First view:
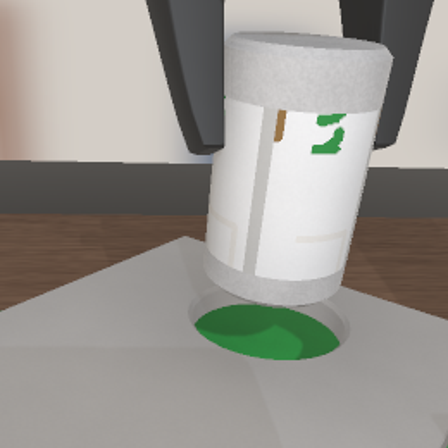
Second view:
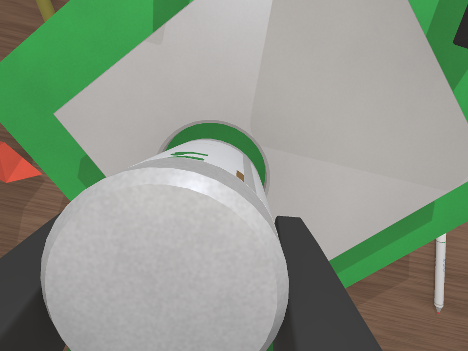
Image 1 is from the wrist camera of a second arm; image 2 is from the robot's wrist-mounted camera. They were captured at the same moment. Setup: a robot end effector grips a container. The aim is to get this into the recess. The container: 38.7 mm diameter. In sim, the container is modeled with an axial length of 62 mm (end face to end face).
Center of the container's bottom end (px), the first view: [270, 275]
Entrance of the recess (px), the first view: [267, 315]
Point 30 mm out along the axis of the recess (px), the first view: [279, 217]
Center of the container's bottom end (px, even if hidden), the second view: [207, 192]
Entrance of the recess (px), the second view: [211, 179]
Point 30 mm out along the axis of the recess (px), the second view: [201, 207]
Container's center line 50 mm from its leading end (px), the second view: [178, 258]
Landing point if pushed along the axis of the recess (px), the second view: [211, 182]
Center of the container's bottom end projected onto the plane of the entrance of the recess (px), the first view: [266, 313]
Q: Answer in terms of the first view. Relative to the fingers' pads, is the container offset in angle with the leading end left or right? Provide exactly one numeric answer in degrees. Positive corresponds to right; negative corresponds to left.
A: 0
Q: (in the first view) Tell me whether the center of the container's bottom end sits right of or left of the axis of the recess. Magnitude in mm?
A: Left, 1 mm
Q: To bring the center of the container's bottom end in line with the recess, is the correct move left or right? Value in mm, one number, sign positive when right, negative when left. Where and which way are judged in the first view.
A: +1
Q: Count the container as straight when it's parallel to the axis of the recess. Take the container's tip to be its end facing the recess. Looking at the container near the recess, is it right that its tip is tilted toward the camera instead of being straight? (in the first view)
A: No
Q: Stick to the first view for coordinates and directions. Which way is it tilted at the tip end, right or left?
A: left
